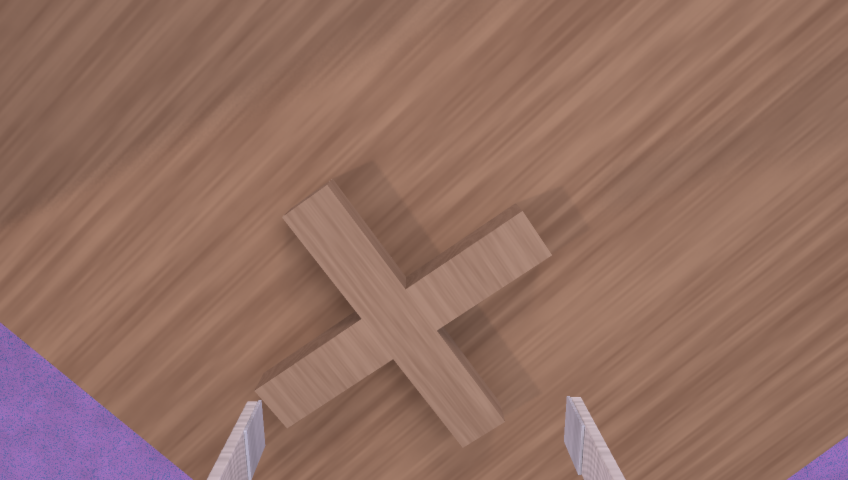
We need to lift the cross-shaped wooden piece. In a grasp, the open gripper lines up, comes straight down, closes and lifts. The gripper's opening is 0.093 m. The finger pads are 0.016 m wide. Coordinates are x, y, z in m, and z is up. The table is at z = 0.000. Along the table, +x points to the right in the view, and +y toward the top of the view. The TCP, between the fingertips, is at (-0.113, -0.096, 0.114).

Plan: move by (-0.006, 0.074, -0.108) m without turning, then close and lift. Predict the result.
The fingers miss it, and close on air.

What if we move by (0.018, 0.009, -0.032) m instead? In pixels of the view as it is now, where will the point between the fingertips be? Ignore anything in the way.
(464, 348)

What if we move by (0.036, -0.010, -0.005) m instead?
(527, 439)
